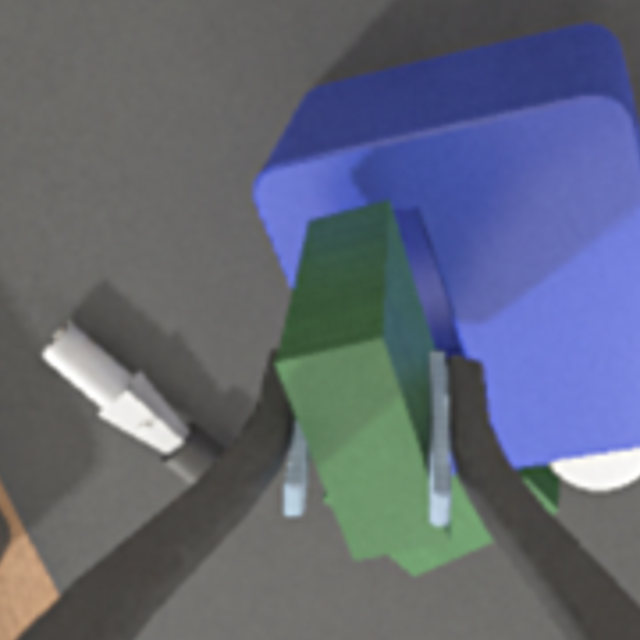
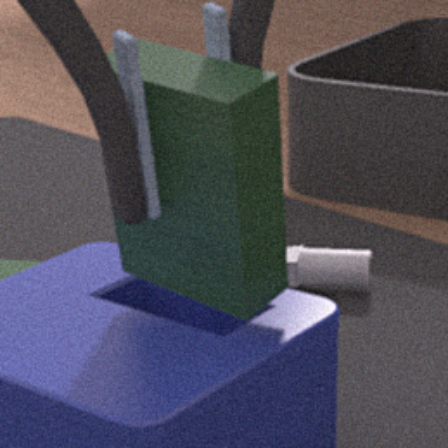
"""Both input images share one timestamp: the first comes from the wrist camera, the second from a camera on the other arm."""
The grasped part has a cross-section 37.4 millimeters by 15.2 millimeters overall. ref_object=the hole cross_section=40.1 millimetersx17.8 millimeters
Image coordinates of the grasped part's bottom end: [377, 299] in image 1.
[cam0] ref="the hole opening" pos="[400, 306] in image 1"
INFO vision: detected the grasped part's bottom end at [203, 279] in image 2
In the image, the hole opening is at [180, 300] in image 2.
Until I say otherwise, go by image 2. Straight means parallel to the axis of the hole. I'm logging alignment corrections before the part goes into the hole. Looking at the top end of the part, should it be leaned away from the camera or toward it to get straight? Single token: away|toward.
away

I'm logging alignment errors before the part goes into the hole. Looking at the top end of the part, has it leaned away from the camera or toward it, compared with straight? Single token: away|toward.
toward

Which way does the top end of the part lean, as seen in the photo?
Left

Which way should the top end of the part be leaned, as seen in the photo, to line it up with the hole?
Right

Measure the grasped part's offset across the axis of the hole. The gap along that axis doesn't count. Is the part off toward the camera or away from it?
toward

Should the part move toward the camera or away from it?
away

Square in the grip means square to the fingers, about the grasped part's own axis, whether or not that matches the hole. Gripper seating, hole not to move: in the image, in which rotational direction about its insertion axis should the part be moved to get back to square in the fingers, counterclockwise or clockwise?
Clockwise

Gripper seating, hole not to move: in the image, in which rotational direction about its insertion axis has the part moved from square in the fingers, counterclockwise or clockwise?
Counterclockwise

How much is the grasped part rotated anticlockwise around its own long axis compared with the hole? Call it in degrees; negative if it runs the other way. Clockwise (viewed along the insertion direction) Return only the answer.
-1

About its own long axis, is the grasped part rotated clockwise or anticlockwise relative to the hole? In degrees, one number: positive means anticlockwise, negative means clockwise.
-1

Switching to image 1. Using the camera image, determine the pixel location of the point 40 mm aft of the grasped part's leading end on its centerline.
[369, 423]

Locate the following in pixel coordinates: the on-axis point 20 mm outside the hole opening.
[383, 371]

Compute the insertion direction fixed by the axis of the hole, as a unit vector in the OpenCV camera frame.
[0.19, -0.50, 0.85]

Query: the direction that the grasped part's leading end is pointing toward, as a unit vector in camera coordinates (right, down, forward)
[0.05, -0.39, 0.92]

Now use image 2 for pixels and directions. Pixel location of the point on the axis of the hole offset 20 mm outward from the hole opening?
[174, 217]

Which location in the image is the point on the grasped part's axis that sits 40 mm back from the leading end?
[185, 112]

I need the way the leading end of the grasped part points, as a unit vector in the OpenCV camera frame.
[0.08, 0.71, 0.70]

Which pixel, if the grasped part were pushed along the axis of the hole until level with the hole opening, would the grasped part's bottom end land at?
[205, 304]

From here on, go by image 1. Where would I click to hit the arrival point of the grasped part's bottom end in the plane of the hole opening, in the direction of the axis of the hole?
[383, 280]

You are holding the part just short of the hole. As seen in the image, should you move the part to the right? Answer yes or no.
Yes

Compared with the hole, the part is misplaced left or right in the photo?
Left

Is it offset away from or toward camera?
Toward

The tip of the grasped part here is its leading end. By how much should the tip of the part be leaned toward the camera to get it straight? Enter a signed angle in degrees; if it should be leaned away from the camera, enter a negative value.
9°
